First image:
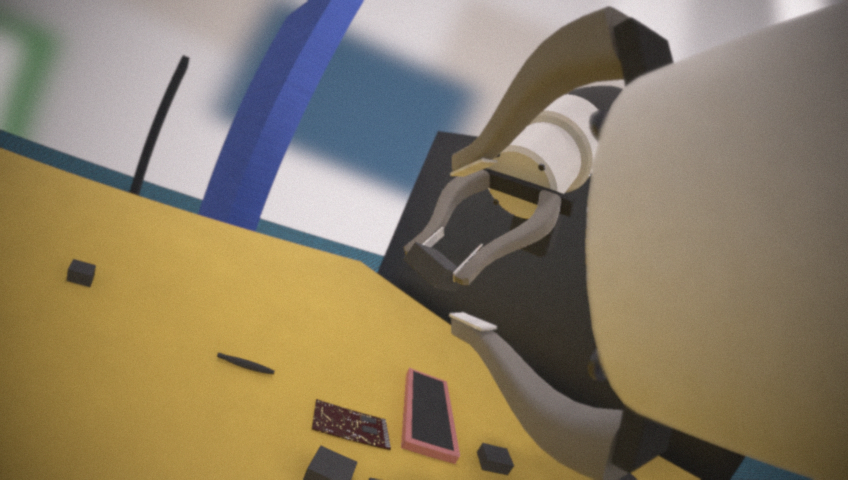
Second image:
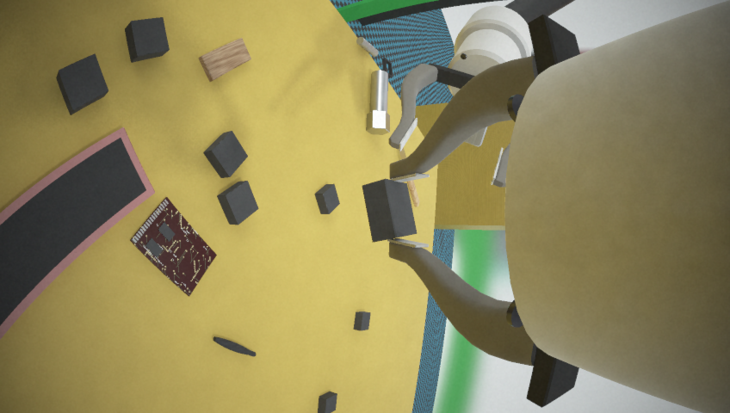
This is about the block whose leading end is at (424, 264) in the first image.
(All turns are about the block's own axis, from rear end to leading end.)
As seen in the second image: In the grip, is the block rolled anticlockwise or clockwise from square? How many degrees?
12° anticlockwise
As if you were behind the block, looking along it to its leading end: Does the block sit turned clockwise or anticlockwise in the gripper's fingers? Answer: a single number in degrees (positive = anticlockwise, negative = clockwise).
12
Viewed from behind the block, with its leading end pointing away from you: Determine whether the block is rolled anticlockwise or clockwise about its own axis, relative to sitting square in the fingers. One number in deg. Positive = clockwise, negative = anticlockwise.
-12
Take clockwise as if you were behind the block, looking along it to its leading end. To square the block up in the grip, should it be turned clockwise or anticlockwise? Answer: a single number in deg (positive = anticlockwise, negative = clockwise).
-12
